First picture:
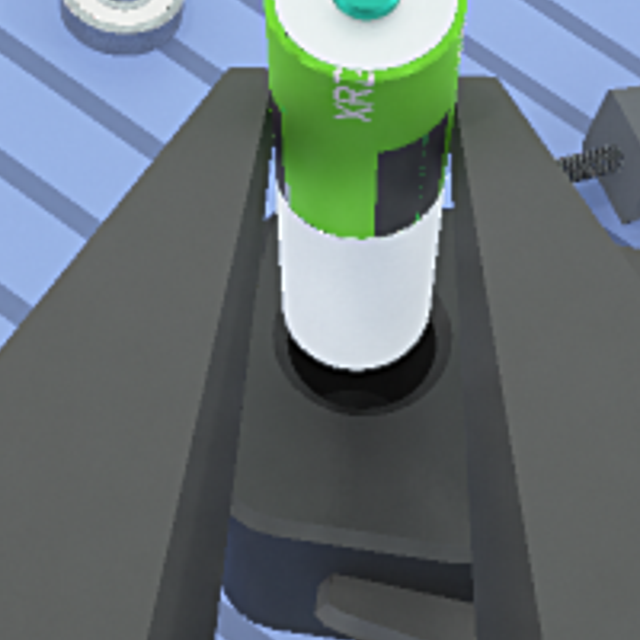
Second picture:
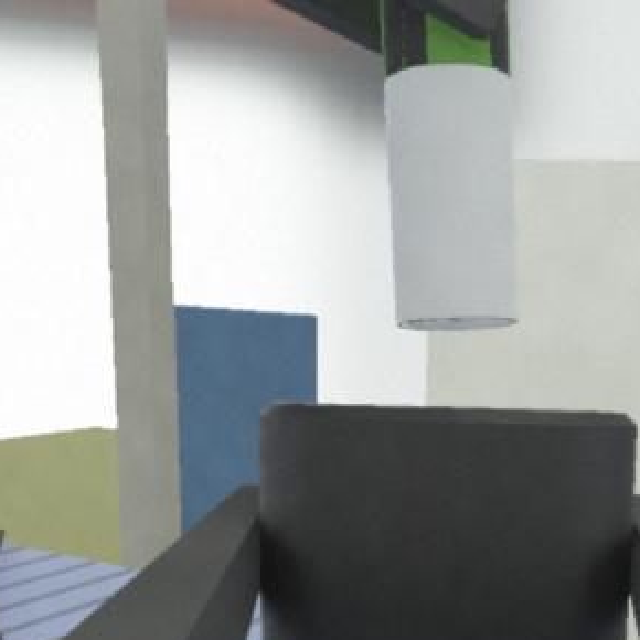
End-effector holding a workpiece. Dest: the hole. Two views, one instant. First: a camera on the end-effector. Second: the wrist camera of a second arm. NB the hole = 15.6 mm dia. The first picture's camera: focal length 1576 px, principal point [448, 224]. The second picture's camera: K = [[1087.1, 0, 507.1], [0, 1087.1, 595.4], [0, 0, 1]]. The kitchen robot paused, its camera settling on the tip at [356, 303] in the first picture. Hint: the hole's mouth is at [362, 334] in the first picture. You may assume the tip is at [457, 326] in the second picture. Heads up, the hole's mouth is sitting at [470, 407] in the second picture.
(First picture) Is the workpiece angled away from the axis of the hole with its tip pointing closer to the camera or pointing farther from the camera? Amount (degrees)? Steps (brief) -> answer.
If it were straight, the workpiece would be seen about 29° from end-on
It's seen about 26° from end-on
Its tail end leans 29 - 26 = 3° closer to the camera, so its tip points farther from the camera
=> 3° farther

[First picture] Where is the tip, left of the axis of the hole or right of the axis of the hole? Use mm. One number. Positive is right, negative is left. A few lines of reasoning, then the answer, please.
Tip at [356, 303], hole at [362, 334]
Gap along the axis ≈ 9.3 mm
Pushed straight in, it lands at [352, 347]
Its miss has a component of 8.9 px left
Scale that way ≈ 9.7 px/mm
Offset = 8.9 / 9.7 = 0.9 mm
=> -0.9

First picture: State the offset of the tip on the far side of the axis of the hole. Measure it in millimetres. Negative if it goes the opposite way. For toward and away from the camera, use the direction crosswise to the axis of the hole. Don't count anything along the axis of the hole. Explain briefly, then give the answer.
The first picture: tip at [356, 303], hole at [362, 334]
The second picture: tip at [457, 326], hole at [470, 407]
Let g be the gap along the axis, d the offset away from the first picture's camera, and s the offset to the right in the first picture
s ≈ -0.9 mm
In the first picture it looks 2.9 mm out along the axis: 0.47 g + 0.88 d + 0.01 s = 2.9
In the second picture it looks 9.3 mm out along the axis: 1.0 g - 0.01 s = 9.3
Solving: g = 9.3 mm, d = -1.7 mm
=> -1.7

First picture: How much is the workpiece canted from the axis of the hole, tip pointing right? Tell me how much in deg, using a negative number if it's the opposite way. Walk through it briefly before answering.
Tip at [356, 303]
30 mm back along its center line: [361, 143]
If it were straight, that would be at [372, 125]
The difference has a component of 9.0 px left
At about 12.28 px/mm, that's 9.0 / 12.28 = 0.7 mm
Its tail end leans asin(0.7 / 30) = 1° that way, so its tip points right
=> 1
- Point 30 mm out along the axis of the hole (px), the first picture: [378, 173]
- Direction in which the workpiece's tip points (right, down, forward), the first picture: [-0.06, 0.48, 0.88]
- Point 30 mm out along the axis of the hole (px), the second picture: [476, 137]
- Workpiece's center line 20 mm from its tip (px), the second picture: [450, 146]
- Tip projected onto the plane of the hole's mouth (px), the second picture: [455, 407]
